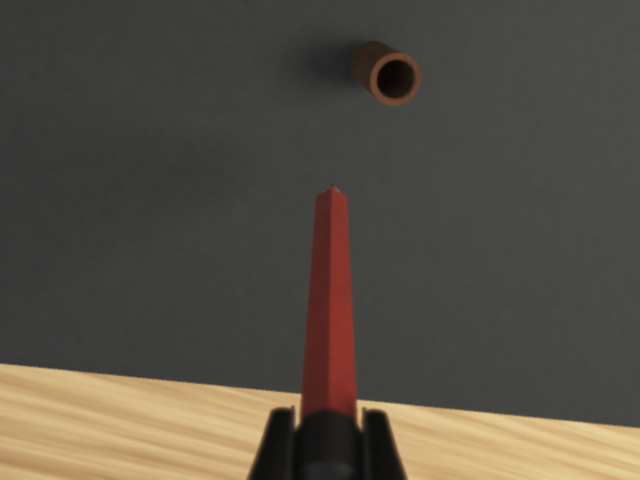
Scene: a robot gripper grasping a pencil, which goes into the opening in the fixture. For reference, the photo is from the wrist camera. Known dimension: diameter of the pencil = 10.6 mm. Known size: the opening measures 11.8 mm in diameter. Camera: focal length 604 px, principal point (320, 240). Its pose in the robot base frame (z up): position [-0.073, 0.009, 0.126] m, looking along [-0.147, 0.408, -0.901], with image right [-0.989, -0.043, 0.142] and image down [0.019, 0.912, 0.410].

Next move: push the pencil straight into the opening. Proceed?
No. Tilt the pencil's back end 9° right, pivoting on its leading end. Shift the pencil 19.7 mm right and 33.1 mm toward the top of the picture. Then slide it straight in.
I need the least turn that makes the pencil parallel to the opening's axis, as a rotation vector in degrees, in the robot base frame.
[2, -9, 0]
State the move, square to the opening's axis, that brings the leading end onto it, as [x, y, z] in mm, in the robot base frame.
[-18.2, -33.9, 0.0]
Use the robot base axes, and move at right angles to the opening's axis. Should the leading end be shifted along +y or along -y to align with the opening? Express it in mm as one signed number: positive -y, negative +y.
33.9
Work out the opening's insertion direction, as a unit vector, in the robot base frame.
[0.00, 0.00, -1.00]
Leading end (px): (331, 185)
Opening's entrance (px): (395, 79)
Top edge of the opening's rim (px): (396, 59)
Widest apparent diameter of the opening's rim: 40 px
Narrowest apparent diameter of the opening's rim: 36 px
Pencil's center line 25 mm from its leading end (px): (331, 216)
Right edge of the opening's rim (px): (414, 79)
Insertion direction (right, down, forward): [-0.14, -0.41, 0.90]
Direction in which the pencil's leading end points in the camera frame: [0.02, -0.43, 0.90]
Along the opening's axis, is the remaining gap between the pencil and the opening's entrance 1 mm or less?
Yes
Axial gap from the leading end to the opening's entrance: 0.2 mm
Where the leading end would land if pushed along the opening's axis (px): (331, 185)
